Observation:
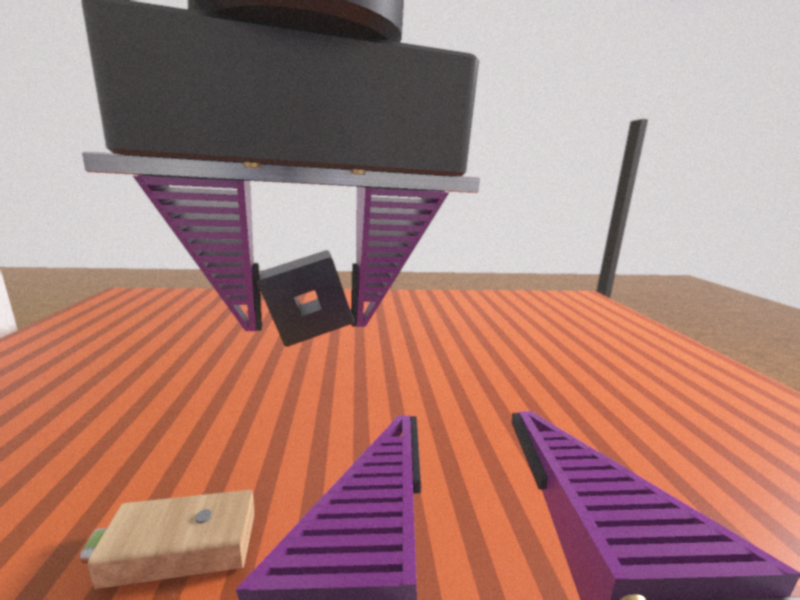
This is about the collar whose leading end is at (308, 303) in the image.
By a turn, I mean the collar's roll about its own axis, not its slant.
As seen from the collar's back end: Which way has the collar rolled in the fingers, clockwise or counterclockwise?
Clockwise

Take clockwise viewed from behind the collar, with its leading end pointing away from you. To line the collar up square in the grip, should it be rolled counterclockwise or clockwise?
Counterclockwise

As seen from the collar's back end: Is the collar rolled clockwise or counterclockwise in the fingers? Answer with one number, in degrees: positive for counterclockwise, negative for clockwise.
-19
